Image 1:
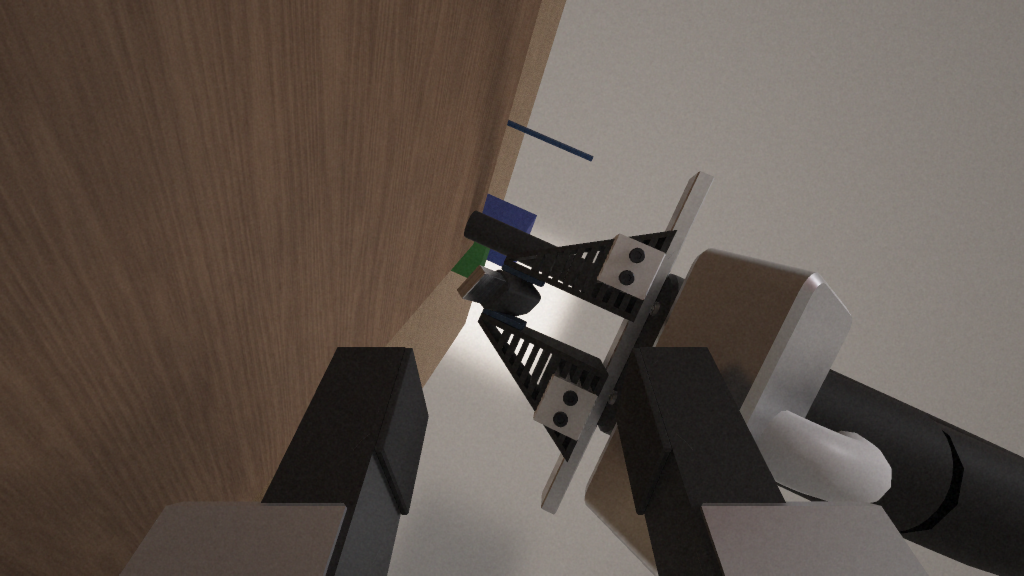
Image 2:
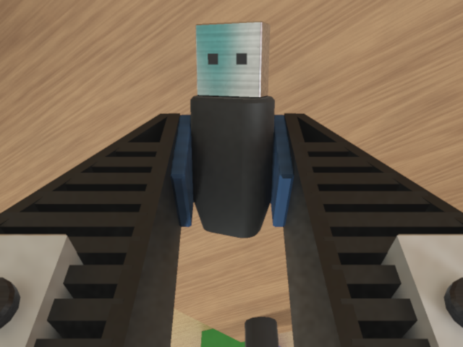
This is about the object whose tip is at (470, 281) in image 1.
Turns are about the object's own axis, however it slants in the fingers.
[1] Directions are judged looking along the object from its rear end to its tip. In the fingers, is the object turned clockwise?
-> No

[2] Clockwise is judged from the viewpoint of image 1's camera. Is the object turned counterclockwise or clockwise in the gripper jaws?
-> Clockwise

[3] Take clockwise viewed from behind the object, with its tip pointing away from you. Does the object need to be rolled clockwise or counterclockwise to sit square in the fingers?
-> Clockwise
